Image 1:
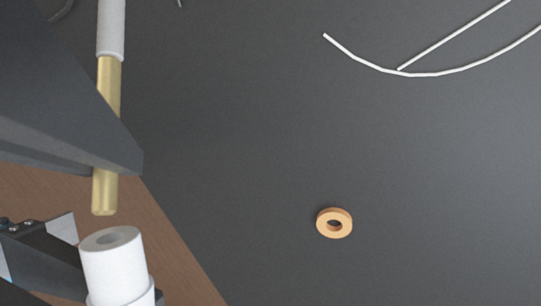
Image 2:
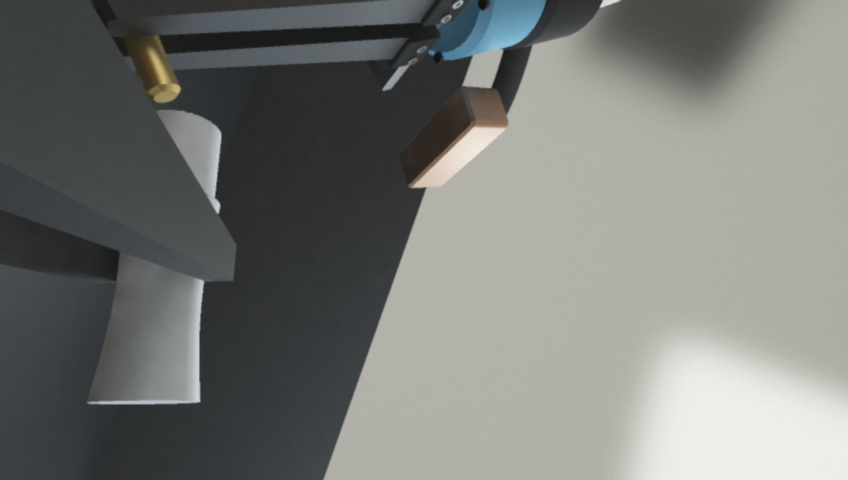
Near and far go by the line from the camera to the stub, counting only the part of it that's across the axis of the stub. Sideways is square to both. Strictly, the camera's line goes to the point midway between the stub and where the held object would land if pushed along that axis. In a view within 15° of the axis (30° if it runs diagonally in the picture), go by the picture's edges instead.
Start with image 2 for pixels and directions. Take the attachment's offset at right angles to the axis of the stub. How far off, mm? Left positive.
-0.6 mm
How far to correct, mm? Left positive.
0.6 mm
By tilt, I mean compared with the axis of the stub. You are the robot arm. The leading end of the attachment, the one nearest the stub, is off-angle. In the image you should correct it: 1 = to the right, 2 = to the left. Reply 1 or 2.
2
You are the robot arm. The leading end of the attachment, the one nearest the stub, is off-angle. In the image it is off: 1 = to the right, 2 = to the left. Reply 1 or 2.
1
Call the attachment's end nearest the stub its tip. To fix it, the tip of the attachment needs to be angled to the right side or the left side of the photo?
It needs to be angled to the left side.
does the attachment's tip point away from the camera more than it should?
yes
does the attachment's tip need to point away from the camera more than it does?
no
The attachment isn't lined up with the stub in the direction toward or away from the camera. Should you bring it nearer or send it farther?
Nearer
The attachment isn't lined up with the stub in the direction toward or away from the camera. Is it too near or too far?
Too far
